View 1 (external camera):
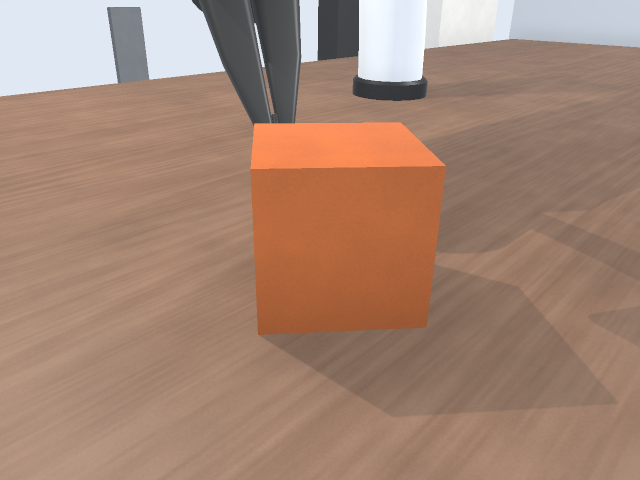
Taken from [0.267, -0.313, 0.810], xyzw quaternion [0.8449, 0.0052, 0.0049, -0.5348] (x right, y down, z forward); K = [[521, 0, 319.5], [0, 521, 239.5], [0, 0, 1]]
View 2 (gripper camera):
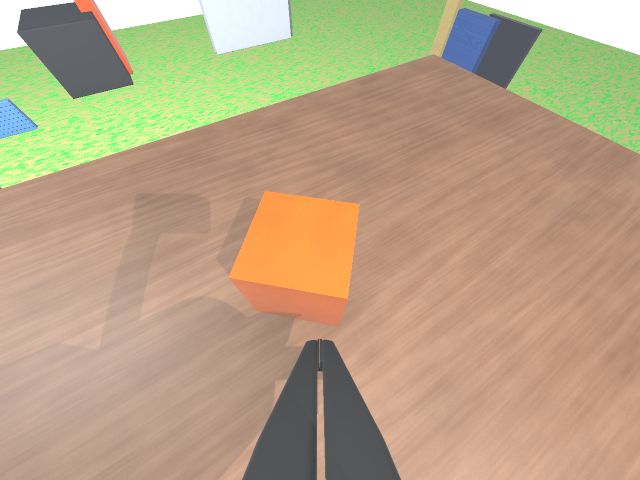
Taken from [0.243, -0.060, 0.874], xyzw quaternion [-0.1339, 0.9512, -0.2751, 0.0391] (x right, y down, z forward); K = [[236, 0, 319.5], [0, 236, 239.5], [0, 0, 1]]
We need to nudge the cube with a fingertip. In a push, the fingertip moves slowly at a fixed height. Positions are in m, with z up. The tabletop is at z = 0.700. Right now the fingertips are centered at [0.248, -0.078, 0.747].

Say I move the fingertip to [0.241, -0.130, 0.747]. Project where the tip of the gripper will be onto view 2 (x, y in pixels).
[355, 258]

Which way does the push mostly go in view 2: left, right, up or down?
up

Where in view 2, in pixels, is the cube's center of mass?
[303, 261]

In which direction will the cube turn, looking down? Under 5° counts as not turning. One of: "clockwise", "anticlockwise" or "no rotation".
anticlockwise
